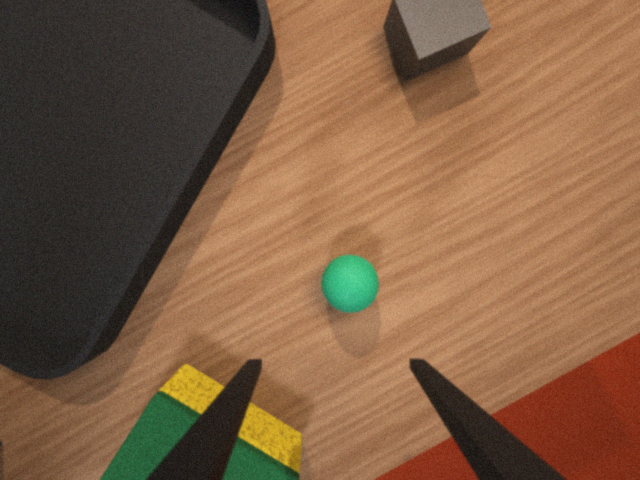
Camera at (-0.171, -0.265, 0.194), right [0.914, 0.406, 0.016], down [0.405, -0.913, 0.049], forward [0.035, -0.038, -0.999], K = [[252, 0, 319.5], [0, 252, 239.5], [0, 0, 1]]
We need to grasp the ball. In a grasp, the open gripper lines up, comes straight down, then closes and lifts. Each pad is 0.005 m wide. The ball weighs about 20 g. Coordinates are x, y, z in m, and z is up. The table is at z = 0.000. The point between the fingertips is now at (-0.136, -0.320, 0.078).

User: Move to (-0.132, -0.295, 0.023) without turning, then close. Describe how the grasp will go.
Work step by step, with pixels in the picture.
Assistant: Open fingertips: (299, 291) and (400, 291)
Their height above the table: 0.023 m
Way in: clear.
The fingers overlap it by 0.016 m from their tips.
Width at the pads: 0.038 m
Once gripped, the pads press on it about 15° from head-on.
Weight: about 20 g
Center of mass: (349, 283), 0.005 m horizontally from the middle of where it's gripped
The pads can hold that.
Answer: It's held firmly, and lifts cleanly.

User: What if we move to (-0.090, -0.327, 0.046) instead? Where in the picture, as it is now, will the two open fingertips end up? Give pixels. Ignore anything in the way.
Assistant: (339, 376) and (454, 375)

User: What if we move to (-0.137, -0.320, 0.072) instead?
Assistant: (262, 356) and (403, 355)

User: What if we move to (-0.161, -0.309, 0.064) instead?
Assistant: (233, 312) and (366, 312)
